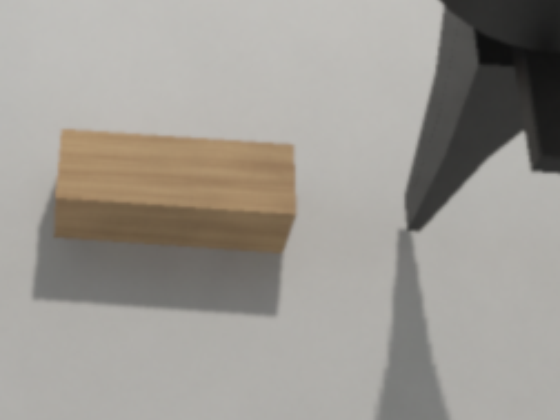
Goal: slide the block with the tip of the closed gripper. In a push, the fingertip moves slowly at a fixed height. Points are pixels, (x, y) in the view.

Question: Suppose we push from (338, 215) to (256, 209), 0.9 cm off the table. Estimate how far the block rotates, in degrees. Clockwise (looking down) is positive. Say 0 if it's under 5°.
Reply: 0
